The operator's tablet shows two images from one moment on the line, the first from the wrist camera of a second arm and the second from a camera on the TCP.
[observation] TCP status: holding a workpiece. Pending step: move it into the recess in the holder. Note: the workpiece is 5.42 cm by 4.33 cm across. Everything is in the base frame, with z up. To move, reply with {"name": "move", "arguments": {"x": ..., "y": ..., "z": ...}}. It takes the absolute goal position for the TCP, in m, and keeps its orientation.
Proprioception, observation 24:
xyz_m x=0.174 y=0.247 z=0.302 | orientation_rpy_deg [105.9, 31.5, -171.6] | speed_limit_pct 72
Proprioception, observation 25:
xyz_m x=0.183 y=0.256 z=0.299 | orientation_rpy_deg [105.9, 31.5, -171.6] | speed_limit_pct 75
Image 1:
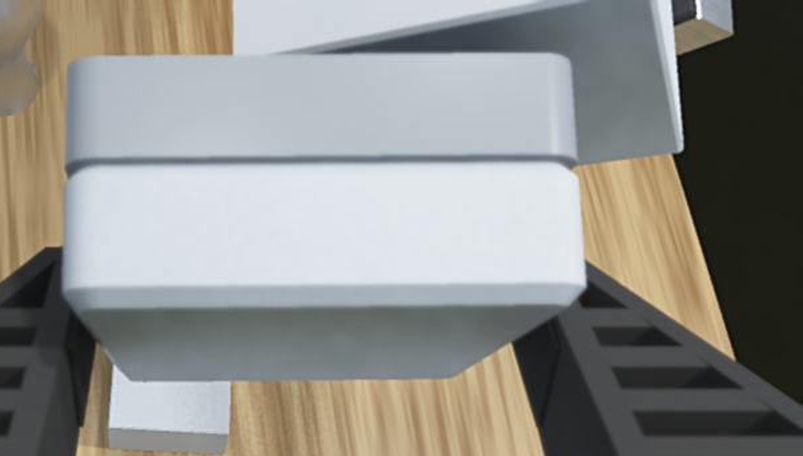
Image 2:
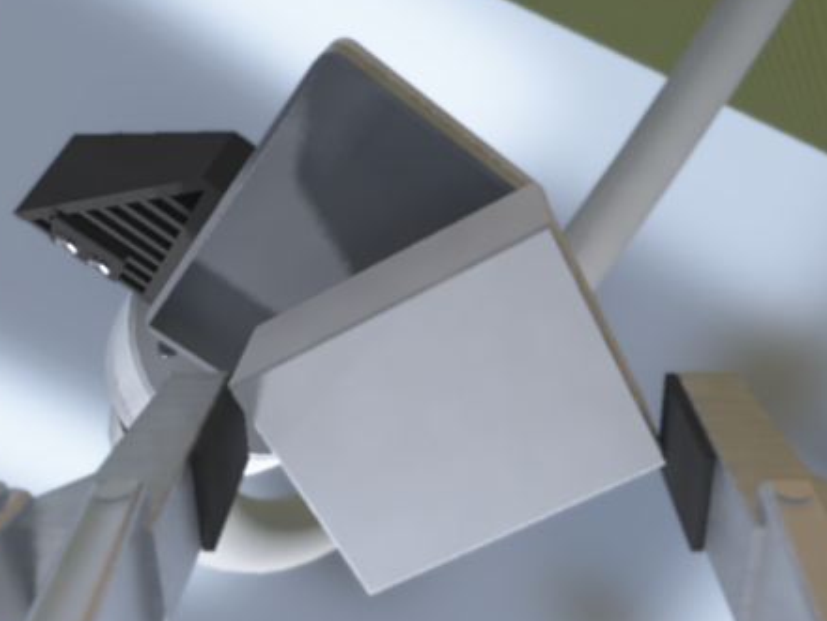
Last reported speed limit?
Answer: 75%
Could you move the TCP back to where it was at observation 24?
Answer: {"name": "move", "arguments": {"x": 0.174, "y": 0.247, "z": 0.302}}
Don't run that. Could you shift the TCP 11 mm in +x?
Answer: {"name": "move", "arguments": {"x": 0.194, "y": 0.256, "z": 0.299}}
